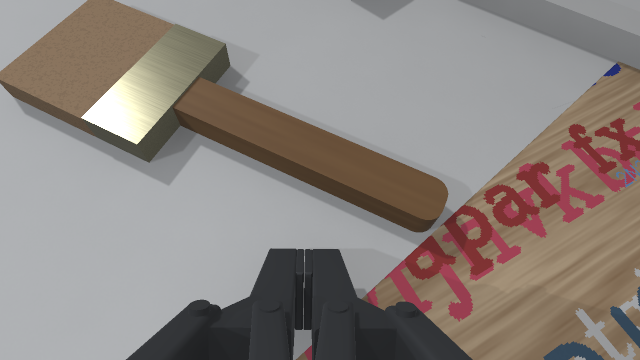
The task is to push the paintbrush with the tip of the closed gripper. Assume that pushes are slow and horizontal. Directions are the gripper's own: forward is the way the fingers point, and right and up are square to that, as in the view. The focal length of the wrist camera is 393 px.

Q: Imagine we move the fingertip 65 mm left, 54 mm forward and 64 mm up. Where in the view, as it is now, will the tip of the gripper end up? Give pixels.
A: (155, 77)

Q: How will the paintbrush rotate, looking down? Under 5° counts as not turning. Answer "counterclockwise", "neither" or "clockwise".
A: neither

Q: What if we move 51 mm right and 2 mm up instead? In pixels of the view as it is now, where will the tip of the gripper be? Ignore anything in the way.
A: (457, 270)

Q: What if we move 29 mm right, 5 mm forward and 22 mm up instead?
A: (393, 206)

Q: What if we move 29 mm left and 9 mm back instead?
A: (210, 285)
